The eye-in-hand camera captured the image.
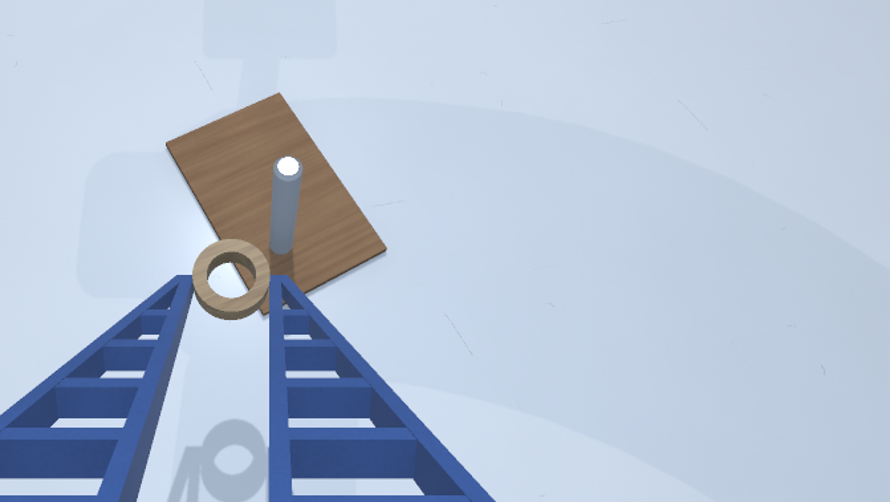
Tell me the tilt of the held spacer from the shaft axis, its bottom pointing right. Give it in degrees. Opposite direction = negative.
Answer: -3

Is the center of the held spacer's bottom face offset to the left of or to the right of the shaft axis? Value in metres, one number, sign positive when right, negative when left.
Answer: -0.0158

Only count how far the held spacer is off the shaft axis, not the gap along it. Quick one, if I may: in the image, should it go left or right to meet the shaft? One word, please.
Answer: right

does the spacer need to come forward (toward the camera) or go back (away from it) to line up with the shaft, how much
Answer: back, 39.8 mm

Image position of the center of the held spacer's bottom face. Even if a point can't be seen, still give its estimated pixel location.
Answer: (231, 284)

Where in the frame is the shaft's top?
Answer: (288, 166)

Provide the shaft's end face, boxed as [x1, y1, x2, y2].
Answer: [277, 157, 298, 175]

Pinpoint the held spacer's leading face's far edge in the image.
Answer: (232, 250)

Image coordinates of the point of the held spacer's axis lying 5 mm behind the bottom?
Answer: (231, 278)

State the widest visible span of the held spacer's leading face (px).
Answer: 75 px

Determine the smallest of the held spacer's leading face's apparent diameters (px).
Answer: 70 px

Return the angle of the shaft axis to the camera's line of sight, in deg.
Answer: 31 deg

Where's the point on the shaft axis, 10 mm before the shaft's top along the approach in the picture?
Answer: (290, 148)

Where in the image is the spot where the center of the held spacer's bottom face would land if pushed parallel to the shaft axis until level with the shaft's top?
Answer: (231, 288)

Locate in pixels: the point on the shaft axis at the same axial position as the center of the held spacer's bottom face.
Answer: (288, 161)

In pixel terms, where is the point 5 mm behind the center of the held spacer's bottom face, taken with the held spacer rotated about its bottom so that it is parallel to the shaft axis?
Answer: (230, 278)
